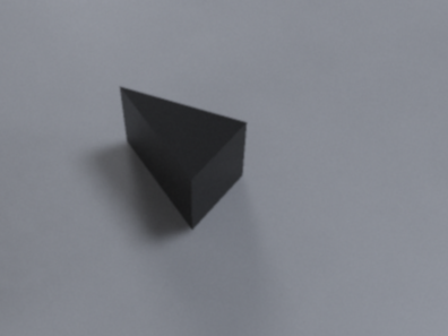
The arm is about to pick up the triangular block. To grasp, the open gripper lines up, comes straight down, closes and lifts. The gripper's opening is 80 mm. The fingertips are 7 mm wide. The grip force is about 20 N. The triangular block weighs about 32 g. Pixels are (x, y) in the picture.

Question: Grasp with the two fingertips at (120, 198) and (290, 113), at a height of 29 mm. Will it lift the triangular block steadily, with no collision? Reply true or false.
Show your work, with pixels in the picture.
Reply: Way in: clear.
The fingers overlap it by 10 mm from their tips.
Width at the pads: 32 mm
Once gripped, the pads press on it head-on.
Weight: about 32 g
Center of mass: (185, 155), 12 mm horizontally from the middle of where it's gripped
The pads can hold that.
Answer: true
